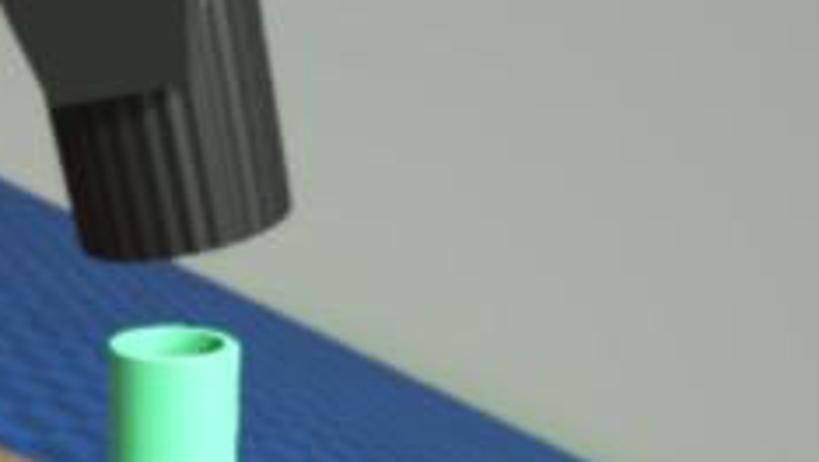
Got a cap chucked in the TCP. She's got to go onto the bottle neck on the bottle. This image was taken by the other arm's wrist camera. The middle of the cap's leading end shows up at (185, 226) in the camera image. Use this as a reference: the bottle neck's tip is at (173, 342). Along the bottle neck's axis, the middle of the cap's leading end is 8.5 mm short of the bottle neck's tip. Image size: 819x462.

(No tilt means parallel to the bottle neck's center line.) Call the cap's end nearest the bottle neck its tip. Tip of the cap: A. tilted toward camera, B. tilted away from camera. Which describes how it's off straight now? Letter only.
B
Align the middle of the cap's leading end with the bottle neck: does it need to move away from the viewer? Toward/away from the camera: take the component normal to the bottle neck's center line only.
no
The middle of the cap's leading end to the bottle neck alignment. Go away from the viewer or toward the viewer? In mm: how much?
toward, 3.0 mm
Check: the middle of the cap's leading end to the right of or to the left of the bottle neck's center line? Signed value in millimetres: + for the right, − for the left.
0.8
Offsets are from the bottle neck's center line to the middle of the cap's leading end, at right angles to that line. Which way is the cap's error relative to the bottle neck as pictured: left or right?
Right
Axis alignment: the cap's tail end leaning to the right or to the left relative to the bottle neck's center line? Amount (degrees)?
left, 11.9°
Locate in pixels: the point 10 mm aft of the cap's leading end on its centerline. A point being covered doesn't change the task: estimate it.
(159, 93)
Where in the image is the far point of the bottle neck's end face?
(174, 327)
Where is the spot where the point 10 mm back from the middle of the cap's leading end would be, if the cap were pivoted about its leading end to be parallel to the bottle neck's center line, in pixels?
(187, 89)
